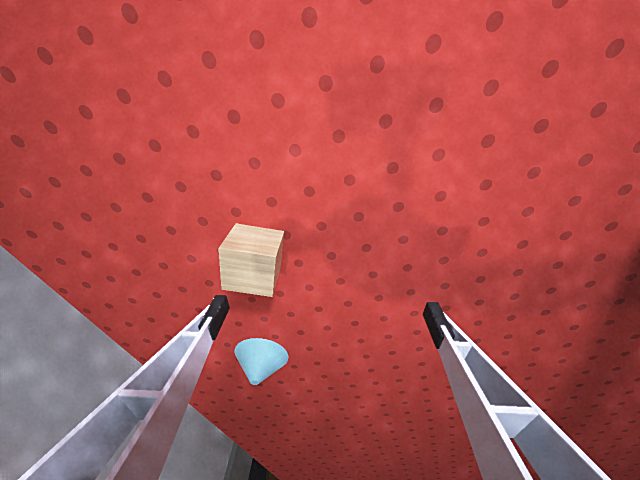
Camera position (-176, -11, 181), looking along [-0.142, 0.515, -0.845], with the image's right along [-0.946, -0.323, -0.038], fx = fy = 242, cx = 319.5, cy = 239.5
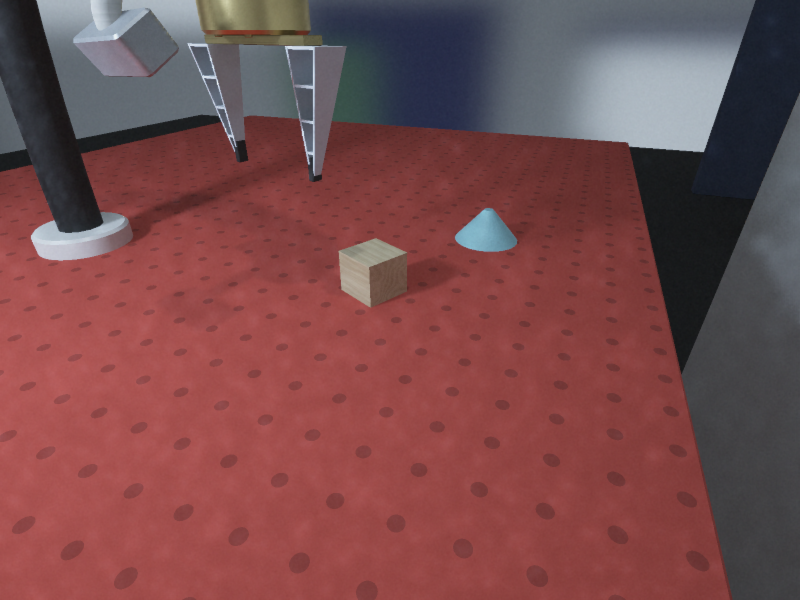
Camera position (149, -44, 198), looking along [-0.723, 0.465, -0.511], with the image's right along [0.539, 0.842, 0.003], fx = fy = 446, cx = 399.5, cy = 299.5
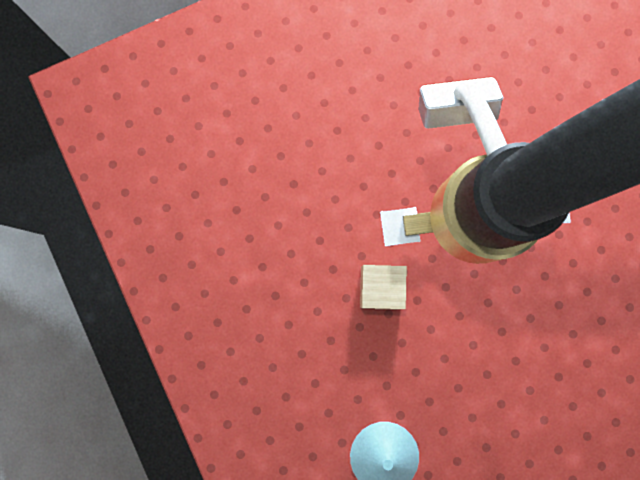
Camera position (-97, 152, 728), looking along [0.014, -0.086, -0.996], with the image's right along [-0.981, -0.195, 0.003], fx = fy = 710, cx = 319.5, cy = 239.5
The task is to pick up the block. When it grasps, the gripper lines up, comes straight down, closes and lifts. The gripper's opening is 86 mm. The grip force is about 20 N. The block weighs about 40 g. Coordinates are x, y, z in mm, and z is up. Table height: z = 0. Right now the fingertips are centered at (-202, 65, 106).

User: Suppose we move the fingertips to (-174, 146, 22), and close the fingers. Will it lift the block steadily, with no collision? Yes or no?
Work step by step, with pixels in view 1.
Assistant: Open fingertips: (219, 282) and (315, 285)
Their height above the table: 22 mm
Way in: clear.
The fingers overlap it by 17 mm from their tips.
They meet a corner or a slope.
That's too steep for friction to hold.
Answer: No

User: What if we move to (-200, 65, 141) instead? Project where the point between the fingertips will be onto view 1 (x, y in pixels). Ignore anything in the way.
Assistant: (315, 387)

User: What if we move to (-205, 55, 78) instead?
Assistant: (339, 252)

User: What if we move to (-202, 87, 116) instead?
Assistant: (308, 353)

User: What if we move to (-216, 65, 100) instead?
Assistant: (353, 303)

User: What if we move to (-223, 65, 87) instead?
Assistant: (363, 286)

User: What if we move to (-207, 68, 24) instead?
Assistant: (332, 224)

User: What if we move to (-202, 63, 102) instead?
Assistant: (327, 295)

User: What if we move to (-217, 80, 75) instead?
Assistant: (341, 287)
